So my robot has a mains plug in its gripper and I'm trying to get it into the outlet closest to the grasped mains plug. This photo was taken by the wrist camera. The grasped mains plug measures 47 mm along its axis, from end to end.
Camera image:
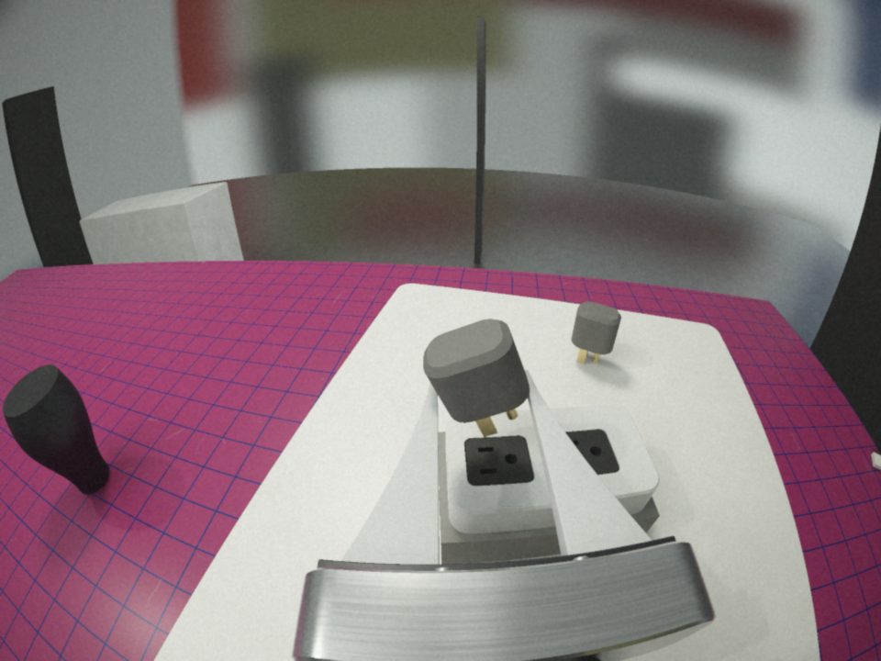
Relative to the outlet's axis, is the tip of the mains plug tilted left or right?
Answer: Right
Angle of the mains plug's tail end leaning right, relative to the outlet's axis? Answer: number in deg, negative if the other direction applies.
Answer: -21
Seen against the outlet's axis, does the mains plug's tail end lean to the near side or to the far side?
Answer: Near side
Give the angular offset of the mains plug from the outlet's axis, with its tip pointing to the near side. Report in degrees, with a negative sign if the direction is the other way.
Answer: -7
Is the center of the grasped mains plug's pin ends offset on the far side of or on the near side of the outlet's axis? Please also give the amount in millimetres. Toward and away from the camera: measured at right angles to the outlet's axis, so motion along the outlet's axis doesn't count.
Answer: 7 mm to the far side
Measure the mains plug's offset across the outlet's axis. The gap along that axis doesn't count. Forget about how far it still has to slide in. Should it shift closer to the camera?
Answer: Yes
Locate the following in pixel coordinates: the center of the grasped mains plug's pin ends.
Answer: (500, 420)
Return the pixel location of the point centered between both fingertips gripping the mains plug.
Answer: (480, 373)
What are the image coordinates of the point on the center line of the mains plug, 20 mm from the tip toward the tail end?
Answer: (486, 391)
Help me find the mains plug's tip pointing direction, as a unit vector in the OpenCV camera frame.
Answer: [0.39, 0.74, 0.55]
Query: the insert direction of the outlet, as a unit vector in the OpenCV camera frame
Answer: [0.02, 0.82, 0.57]
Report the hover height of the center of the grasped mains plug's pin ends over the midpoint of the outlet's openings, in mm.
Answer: 19
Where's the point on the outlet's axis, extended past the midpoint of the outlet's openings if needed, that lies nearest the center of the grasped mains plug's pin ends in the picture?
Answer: (502, 433)
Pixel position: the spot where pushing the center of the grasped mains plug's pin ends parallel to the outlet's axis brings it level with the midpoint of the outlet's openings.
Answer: (496, 446)
